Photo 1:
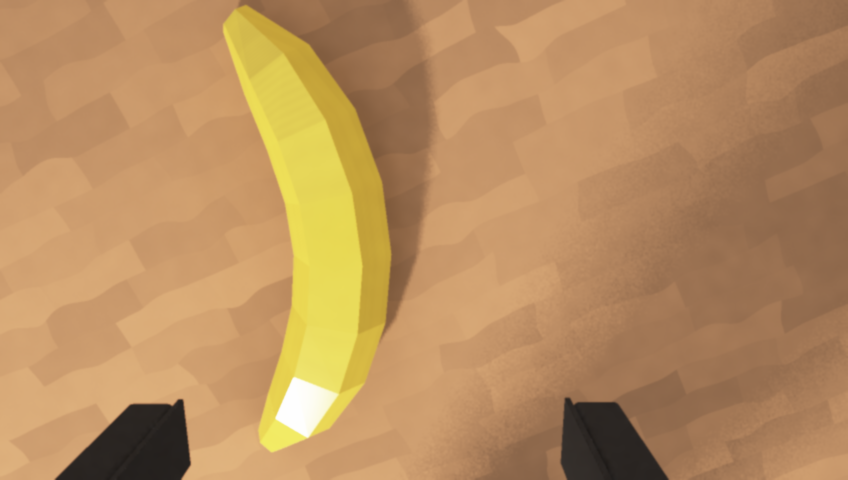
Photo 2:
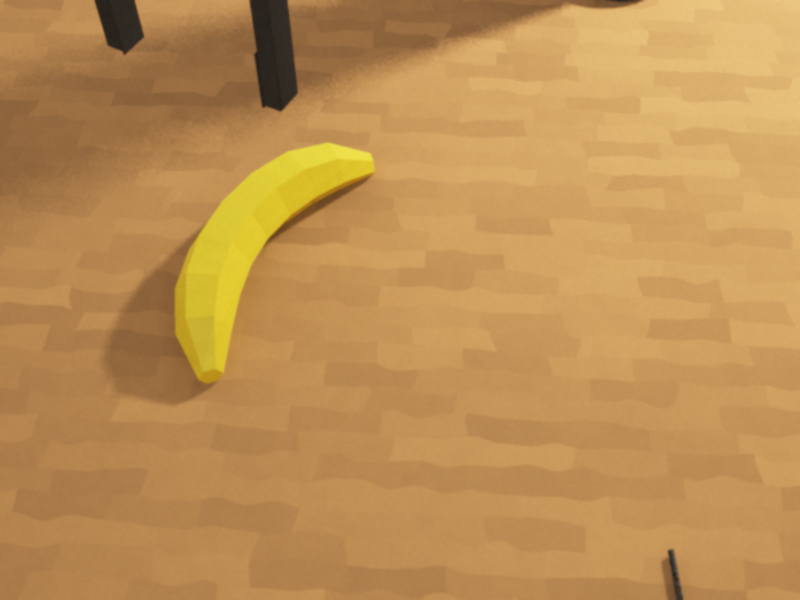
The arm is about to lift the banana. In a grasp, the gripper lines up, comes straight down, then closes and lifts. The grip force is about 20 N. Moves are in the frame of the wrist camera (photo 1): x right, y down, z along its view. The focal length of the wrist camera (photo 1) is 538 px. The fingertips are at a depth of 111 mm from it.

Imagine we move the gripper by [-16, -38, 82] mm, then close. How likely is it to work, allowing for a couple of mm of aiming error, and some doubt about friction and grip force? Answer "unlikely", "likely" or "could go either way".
likely

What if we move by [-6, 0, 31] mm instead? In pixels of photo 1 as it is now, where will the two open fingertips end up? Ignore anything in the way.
[218, 389] and [510, 388]

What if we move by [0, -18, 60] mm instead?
[271, 307] and [513, 306]
